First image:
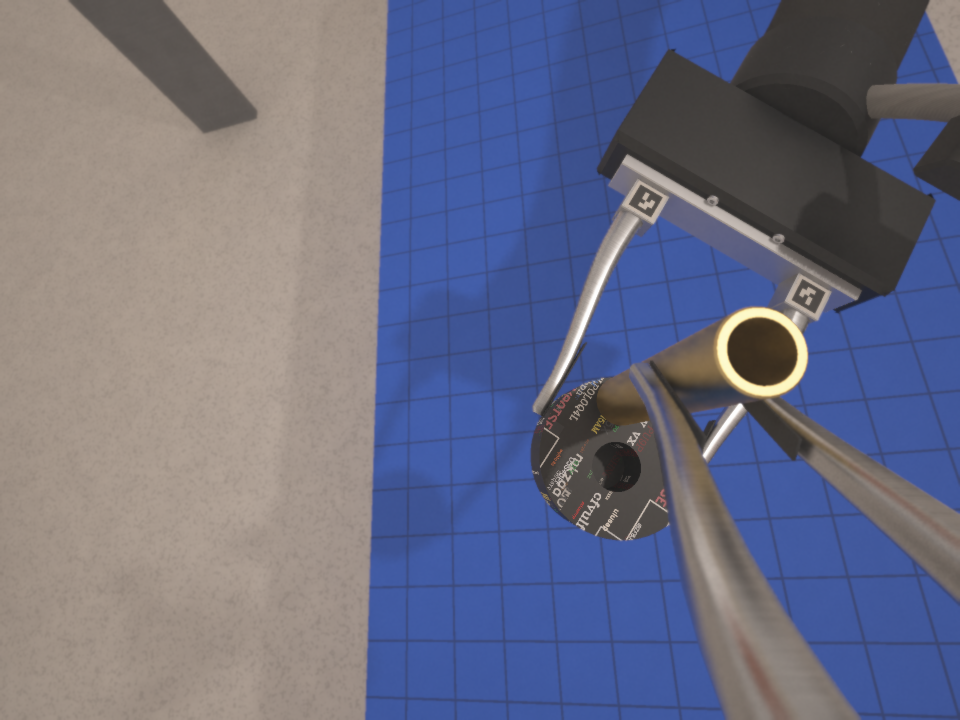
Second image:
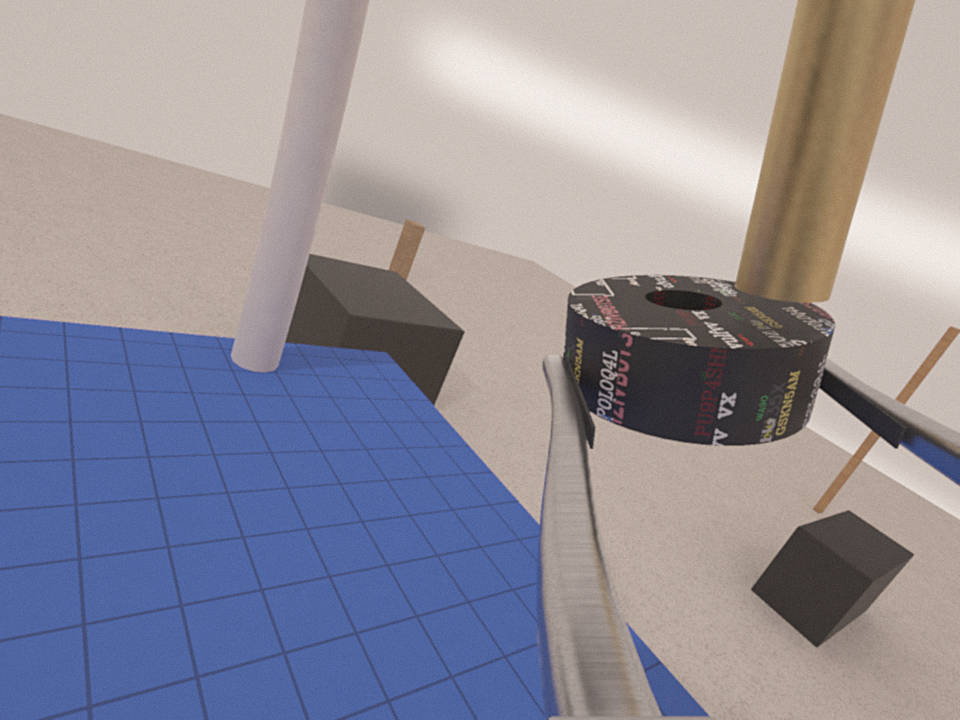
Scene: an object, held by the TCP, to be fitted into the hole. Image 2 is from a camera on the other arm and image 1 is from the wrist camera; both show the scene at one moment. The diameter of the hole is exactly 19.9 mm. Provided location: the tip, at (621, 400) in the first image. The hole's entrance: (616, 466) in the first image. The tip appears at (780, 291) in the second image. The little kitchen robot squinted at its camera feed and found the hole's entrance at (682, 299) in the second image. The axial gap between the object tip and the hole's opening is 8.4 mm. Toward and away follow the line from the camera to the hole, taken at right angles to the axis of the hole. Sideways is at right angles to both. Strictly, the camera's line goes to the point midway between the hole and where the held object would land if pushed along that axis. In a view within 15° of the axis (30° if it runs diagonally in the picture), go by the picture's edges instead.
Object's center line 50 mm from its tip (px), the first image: (665, 385)
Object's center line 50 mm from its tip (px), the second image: (843, 41)
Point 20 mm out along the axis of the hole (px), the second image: (694, 224)
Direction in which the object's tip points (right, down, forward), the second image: [-0.04, 0.93, 0.37]
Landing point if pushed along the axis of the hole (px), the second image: (772, 326)
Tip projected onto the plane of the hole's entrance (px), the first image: (614, 402)
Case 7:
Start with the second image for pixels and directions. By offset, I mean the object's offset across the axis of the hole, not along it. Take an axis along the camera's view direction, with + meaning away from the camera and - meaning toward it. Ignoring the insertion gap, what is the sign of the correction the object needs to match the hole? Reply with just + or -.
+
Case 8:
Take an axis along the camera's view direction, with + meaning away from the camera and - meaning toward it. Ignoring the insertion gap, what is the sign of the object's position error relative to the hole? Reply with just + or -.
-
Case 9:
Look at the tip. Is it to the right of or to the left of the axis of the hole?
Right
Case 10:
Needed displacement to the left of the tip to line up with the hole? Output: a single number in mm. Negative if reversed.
22
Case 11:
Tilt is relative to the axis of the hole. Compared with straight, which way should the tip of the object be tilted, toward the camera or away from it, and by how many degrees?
Away from the camera, 2°
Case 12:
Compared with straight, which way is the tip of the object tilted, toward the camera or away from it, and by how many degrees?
Toward the camera, 2°
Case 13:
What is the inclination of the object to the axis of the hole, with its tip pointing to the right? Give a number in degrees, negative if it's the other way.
-1
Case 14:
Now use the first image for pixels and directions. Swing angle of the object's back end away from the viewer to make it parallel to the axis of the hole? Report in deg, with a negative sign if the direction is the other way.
2
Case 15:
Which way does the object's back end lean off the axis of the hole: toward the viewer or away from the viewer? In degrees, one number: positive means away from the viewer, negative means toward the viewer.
-2
